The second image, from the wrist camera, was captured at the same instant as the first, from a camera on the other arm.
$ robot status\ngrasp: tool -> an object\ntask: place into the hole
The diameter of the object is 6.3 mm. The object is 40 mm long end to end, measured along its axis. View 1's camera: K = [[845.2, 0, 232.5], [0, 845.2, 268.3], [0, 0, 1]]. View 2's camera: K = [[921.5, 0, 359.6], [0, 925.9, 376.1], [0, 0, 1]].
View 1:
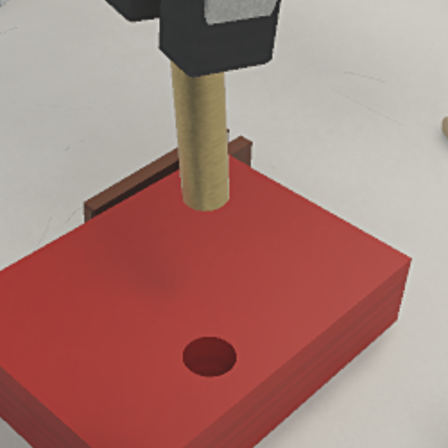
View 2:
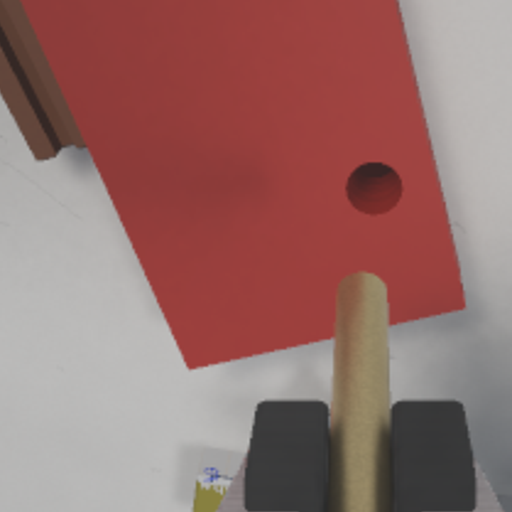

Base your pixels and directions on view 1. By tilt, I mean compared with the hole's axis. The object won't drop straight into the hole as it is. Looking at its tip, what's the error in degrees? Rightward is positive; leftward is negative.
+4°
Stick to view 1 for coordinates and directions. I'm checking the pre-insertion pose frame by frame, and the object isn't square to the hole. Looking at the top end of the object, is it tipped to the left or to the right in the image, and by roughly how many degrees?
To the left, about 4°
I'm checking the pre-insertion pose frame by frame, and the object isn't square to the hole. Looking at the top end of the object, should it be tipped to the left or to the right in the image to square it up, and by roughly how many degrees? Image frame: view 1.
To the right, about 4°
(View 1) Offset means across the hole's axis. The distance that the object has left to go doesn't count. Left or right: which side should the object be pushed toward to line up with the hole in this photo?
right
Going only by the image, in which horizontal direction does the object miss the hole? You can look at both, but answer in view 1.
Leftward
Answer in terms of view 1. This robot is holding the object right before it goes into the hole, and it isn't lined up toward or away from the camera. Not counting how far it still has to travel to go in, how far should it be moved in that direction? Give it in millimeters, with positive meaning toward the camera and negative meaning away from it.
+1.1 mm
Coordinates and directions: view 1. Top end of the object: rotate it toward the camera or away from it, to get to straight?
Away
